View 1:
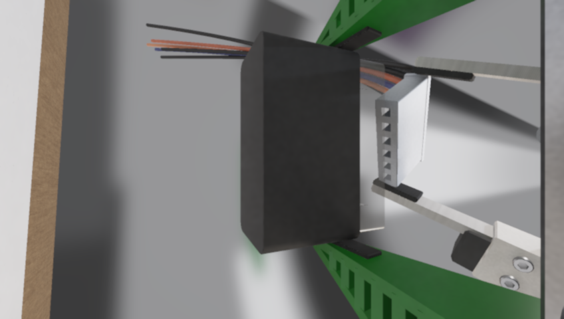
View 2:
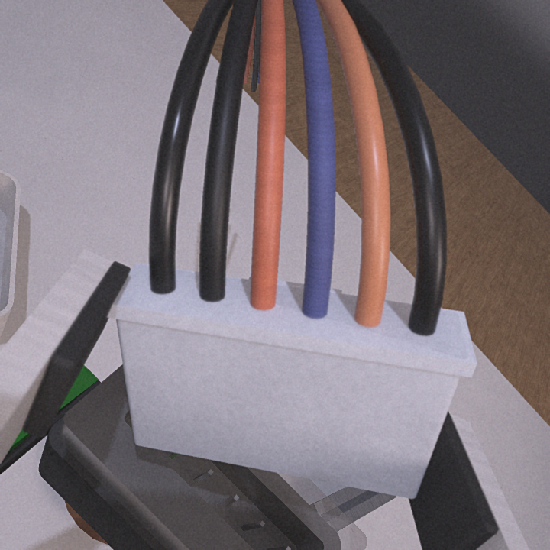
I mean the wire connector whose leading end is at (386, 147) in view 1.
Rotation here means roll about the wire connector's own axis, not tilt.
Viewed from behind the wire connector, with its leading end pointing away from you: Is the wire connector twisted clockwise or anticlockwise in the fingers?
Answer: Clockwise

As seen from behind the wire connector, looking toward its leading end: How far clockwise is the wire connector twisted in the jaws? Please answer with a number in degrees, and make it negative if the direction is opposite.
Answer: 8

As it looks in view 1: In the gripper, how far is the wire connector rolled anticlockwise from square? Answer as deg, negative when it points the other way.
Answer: 8

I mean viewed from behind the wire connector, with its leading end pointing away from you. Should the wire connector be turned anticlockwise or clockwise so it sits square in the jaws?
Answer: Anticlockwise
